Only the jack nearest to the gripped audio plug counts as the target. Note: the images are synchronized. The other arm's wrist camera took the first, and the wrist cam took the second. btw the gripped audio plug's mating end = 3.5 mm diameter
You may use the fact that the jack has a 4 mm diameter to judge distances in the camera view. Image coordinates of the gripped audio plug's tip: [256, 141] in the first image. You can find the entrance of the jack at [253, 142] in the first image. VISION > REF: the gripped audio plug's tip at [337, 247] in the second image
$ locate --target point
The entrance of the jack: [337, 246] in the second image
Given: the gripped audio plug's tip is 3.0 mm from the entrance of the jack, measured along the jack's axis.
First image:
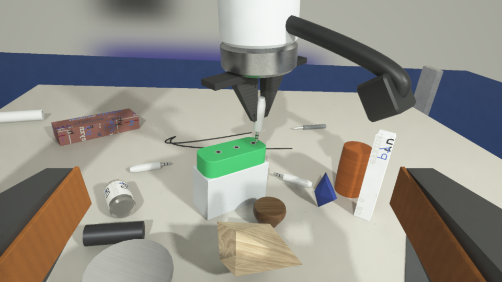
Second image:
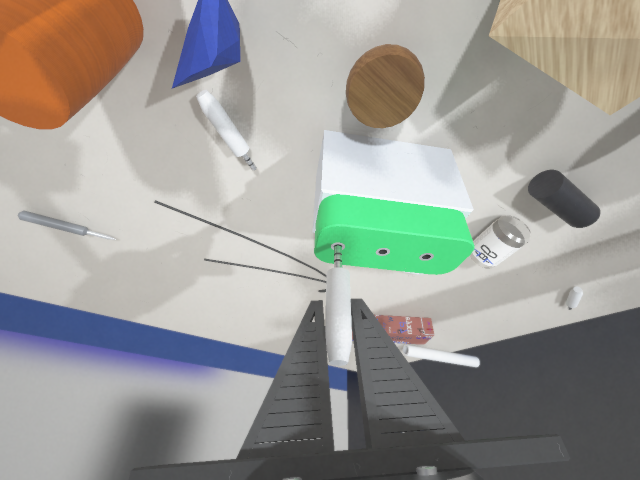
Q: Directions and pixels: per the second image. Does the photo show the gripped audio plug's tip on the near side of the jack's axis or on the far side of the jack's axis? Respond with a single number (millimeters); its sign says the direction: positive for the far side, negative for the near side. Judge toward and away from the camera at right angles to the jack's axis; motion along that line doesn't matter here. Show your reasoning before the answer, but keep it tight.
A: The second image: tip at [337, 247], jack at [337, 246]
The first image: tip at [256, 141], jack at [253, 142]
Let g be the gap along the axis, d the offset away from the second image's camera, and s the offset to the right in the second image
s ≈ 0.0 mm
In the second image it looks 0.2 mm out along the axis: 0.82 g + 0.58 d = 0.2
In the first image it looks 2.9 mm across the axis (right is positive): -0.76 d - 0.65 s = 2.9
Solving: g = 2.9 mm, d = -3.8 mm
=> -3.8
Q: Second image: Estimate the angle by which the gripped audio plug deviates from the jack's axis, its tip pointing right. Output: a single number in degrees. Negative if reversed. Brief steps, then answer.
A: Tip at [337, 247]
30 mm back along its center line: [338, 309]
If it were straight, that would be at [337, 311]
The difference has a component of 0.4 px right
At about 2.63 px/mm, that's 0.4 / 2.63 = 0.2 mm
Its back end leans asin(0.2 / 30) = 0° that way
=> 0
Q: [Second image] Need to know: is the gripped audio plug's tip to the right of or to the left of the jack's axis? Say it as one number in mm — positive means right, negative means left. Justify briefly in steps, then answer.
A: Tip at [337, 247], jack at [337, 246]
Gap along the axis ≈ 3.0 mm
Pushed straight in, it lands at [337, 241]
Its miss has a component of 0.0 px right
Scale that way ≈ 2.2 px/mm
Offset = 0.0 / 2.2 = 0.0 mm
=> 0.0
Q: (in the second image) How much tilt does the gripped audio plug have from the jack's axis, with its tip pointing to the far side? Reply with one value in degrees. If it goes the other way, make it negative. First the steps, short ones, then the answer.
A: Tip at [337, 247]
30 mm back along its center line: [338, 309]
If it were straight, that would be at [337, 311]
The difference has a component of 1.5 px to the near side
At about 1.06 px/mm, that's 1.5 / 1.06 = 1.4 mm
Its back end leans asin(1.4 / 30) = 3° that way, so its tip points to the far side
=> 3
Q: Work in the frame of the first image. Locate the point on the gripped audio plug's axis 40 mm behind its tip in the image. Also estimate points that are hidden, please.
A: [260, 106]
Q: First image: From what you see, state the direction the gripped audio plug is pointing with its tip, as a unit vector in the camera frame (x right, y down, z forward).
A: [-0.10, 0.87, 0.47]
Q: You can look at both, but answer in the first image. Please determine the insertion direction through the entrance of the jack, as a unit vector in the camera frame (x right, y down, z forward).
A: [-0.07, 0.89, 0.44]
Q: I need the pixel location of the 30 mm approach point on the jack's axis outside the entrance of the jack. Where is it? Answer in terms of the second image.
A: [337, 308]
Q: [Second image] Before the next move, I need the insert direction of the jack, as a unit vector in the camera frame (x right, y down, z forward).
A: [0.04, -0.80, 0.60]
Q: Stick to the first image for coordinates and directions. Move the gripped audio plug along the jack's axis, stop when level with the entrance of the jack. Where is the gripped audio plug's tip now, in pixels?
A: [255, 144]
